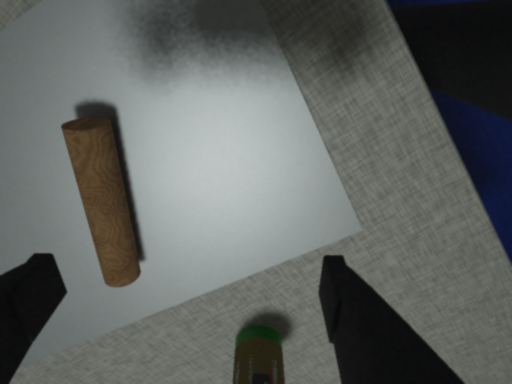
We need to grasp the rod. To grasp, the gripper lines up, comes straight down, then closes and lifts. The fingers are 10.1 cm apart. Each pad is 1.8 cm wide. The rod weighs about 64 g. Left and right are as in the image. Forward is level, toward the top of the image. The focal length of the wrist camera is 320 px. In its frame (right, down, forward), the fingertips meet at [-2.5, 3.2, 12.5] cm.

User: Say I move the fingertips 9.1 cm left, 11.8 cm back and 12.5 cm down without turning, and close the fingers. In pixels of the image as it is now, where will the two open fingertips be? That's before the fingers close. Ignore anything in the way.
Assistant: [72, 274] and [183, 275]

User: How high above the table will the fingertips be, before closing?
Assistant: 1.4 cm

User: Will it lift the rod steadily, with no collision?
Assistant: Yes.
